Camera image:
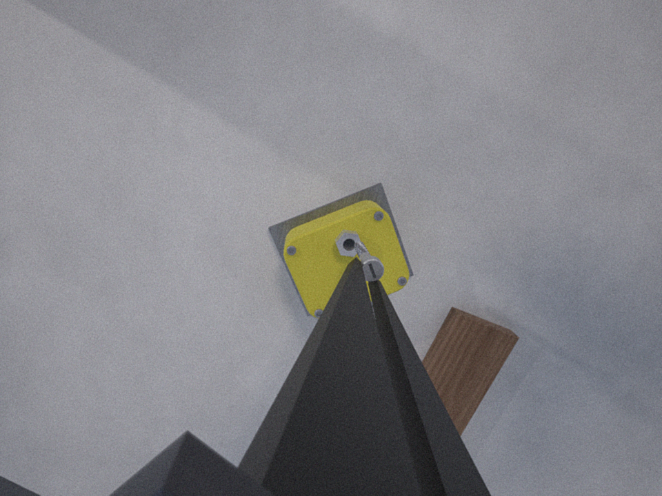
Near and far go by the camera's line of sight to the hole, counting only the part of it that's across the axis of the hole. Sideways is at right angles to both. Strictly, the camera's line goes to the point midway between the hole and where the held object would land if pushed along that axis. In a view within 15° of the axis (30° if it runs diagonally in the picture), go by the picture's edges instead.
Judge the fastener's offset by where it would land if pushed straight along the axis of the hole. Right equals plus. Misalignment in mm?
4.1 mm
